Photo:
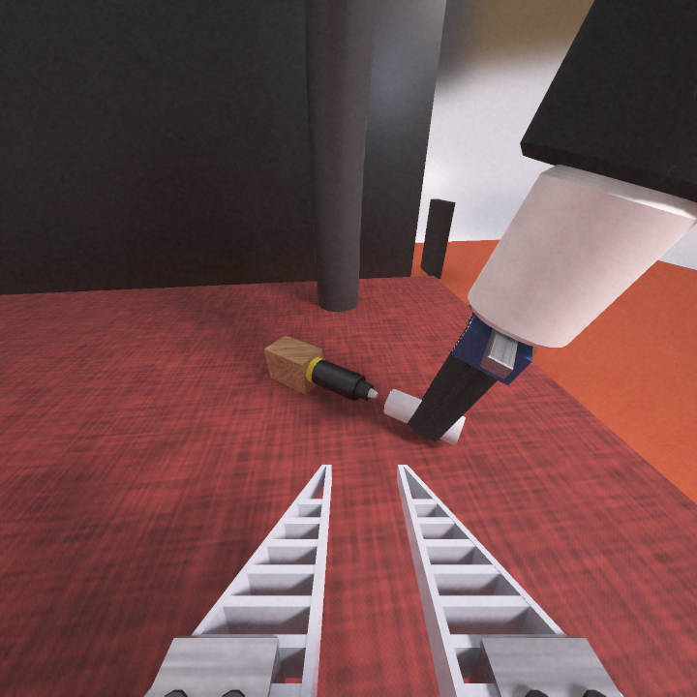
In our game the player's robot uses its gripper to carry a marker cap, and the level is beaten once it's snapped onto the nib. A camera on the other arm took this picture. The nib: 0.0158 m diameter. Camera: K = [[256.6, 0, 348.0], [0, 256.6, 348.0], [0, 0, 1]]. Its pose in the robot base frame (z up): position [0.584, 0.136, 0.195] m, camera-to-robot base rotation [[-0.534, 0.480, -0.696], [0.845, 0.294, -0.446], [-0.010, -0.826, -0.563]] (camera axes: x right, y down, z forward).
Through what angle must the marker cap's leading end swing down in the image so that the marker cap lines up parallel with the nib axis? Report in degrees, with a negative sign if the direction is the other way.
0
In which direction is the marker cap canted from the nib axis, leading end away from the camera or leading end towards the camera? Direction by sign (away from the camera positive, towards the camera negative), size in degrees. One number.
0
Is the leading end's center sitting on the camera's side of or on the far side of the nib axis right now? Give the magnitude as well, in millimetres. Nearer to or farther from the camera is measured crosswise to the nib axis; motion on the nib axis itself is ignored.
Can't tell exactly from this view: probably between 9.0 mm to the camera's side and 4.0 mm to the far side. A closer look or another angle would help.
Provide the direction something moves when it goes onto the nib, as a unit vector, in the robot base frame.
[0.00, -1.00, 0.00]
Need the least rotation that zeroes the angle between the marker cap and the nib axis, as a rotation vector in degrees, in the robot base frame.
[0, 0, 0]
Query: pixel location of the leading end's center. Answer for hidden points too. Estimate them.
[389, 401]
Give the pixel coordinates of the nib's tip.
[377, 395]
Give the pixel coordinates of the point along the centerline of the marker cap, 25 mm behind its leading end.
[419, 413]
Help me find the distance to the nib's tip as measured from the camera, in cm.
21.7 cm
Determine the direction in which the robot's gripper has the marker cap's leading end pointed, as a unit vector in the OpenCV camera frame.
[-0.84, -0.30, 0.45]
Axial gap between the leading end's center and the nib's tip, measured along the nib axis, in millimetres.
11.4 mm
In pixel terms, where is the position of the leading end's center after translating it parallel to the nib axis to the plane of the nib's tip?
[376, 395]
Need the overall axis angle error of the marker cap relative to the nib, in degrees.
0
